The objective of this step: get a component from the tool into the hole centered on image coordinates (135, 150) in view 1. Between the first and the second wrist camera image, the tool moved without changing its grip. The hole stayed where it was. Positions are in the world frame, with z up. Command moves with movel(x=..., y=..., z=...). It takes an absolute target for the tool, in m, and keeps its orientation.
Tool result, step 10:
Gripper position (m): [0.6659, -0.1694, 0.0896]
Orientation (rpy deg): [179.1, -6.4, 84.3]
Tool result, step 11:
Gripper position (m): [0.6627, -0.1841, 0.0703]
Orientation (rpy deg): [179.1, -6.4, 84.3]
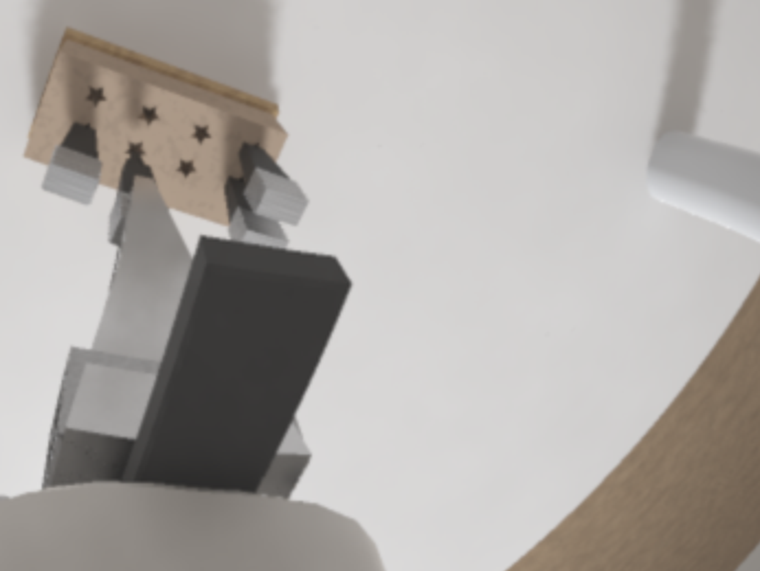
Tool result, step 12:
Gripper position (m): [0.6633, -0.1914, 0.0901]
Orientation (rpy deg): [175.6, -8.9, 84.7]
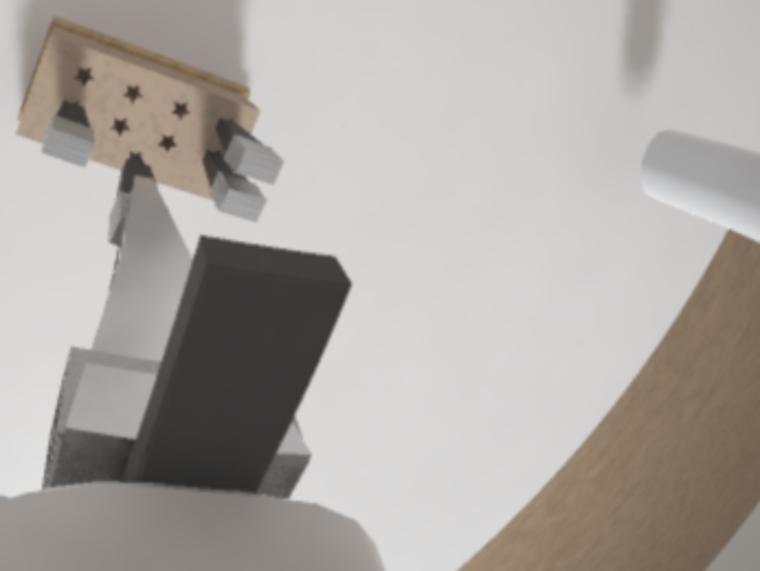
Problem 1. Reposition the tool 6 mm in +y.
movel(x=0.6633, y=-0.1854, z=0.0901)
